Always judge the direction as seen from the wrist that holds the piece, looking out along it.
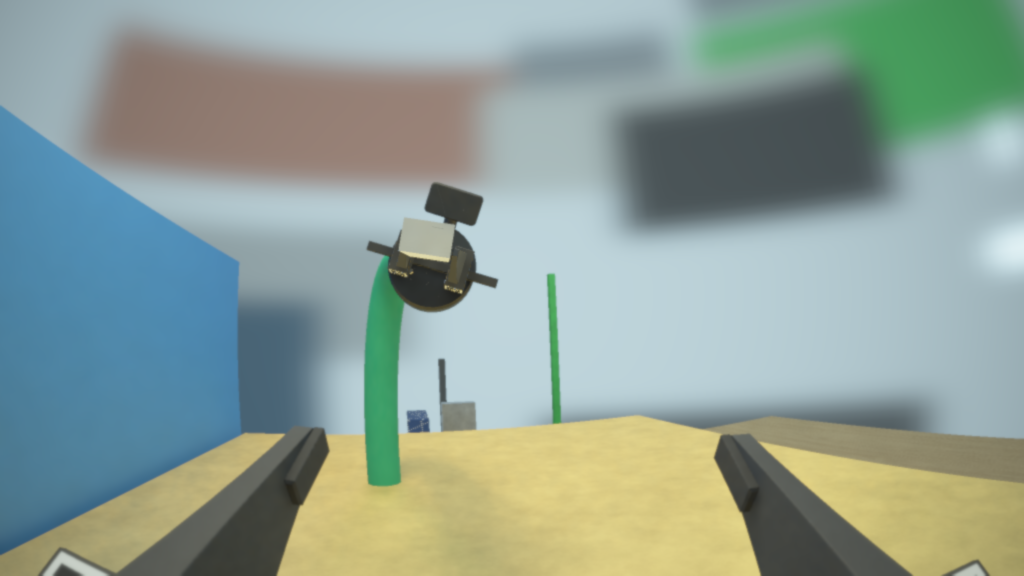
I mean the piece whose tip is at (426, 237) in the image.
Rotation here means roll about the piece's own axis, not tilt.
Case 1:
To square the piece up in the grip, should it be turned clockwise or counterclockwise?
Counterclockwise

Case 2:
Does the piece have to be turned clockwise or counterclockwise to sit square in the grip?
Counterclockwise
